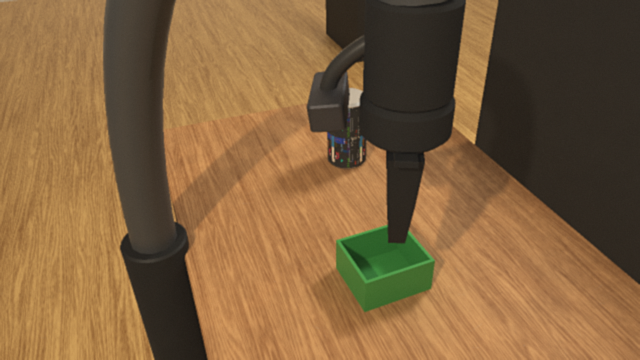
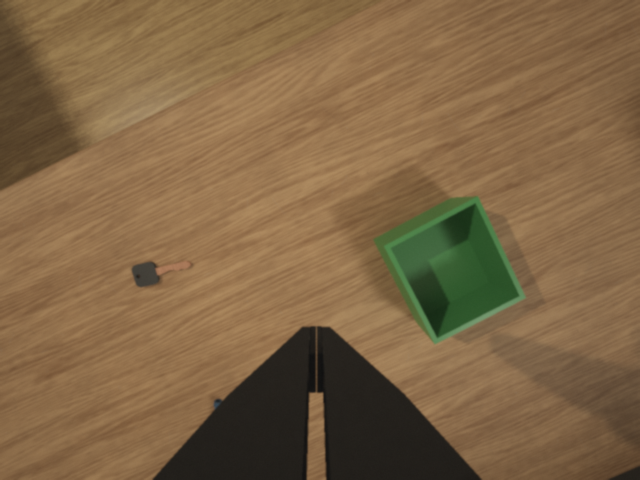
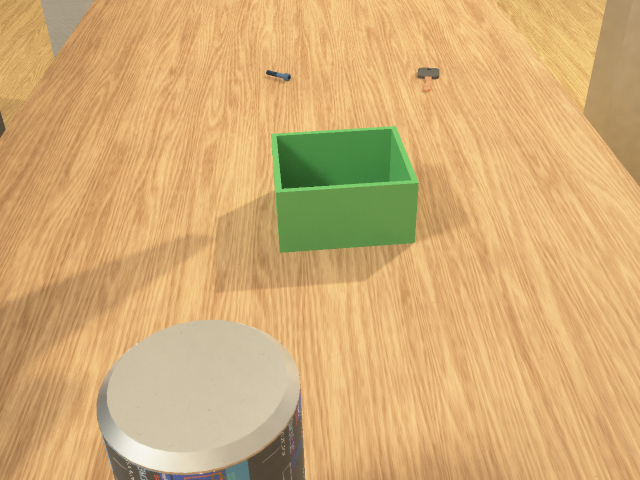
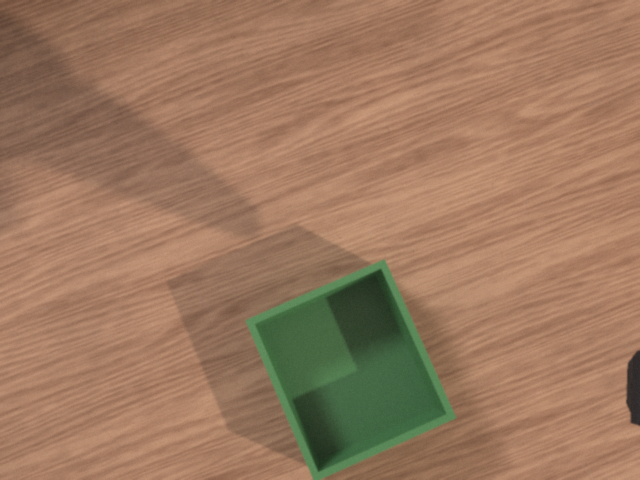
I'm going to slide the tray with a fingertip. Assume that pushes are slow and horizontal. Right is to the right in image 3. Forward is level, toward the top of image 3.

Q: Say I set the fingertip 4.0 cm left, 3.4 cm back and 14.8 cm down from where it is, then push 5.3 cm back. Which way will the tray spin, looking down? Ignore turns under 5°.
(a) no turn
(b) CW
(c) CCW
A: a
